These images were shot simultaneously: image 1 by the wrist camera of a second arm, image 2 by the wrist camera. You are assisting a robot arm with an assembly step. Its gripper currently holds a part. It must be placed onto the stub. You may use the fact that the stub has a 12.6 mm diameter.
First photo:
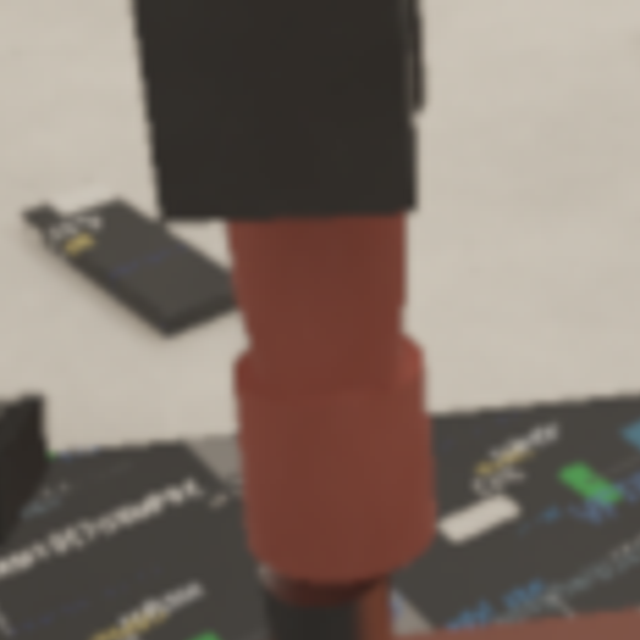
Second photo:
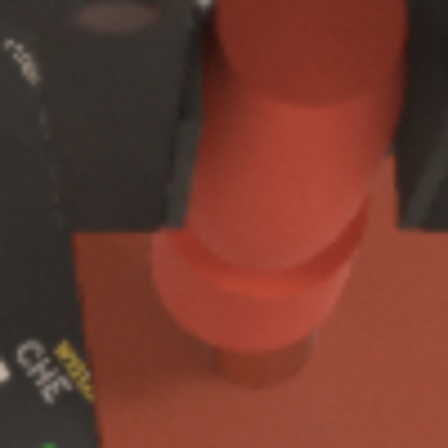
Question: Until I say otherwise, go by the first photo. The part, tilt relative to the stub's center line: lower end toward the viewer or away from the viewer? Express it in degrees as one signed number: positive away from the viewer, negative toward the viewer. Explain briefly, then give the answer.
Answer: Lower end at [342, 531]
30 mm back along its center line: [317, 238]
If it were straight, that would be at [315, 253]
The difference has a component of 17.0 px away from the viewer
At about 5.21 px/mm, that's 17.0 / 5.21 = 3.3 mm
Its top leans asin(3.3 / 30) = 6° that way, so its lower end points toward the viewer
=> -6
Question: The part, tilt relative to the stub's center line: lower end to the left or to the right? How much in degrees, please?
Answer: left, 1°
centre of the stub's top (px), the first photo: [324, 564]
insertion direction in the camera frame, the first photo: [0.07, 0.89, 0.45]
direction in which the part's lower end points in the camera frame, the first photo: [0.07, 0.94, 0.35]
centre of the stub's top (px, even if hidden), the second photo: [248, 251]
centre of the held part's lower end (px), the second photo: [247, 259]
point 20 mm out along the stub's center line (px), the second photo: [241, 182]
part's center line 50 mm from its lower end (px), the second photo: [301, 55]
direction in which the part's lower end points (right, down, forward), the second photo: [0.00, 0.31, 0.95]
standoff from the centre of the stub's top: 3.9 mm
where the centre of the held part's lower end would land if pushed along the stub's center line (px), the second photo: [248, 271]
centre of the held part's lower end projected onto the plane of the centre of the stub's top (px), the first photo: [345, 564]
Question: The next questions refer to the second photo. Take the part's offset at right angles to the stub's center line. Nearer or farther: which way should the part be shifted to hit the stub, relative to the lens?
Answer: Farther
